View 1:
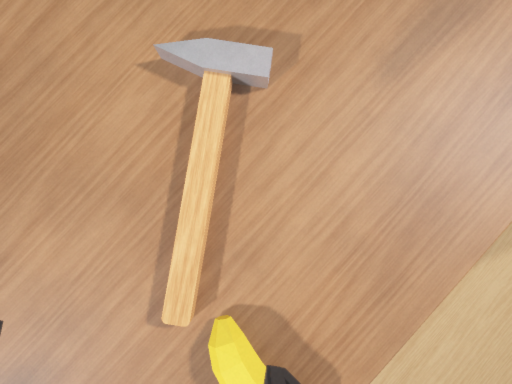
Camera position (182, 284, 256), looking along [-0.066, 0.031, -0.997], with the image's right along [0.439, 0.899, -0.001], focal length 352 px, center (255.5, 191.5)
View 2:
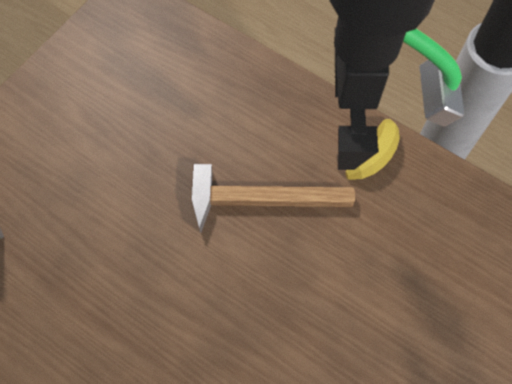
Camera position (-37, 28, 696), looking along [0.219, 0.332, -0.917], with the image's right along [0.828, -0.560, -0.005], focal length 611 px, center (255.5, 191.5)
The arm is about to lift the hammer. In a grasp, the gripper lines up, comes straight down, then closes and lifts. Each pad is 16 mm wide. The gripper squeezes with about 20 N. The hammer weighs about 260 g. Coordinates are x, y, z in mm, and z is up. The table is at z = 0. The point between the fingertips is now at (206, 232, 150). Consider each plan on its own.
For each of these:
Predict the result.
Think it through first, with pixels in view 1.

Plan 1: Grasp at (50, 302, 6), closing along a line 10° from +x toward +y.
Open fingertips: (168, 3) and (229, 86)
Their height above the table: 6 mm
Way in: a finger hits the hammer at (237, 72).
Answer: A finger hits the hammer on the way in.

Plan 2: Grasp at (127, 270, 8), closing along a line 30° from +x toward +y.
Open fingertips: (159, 126) and (249, 187)
Their height above the table: 8 mm
Way in: clear.
The fingers overlap it by 8 mm from their tips.
Width at the pads: 27 mm
Once gripped, the pads press on it head-on.
Weight: about 260 g
Center of mass: (221, 78), 59 mm horizontally from the middle of where it's gripped
The pads can hold that.
Answer: It's held firmly, and lifts cleanly.
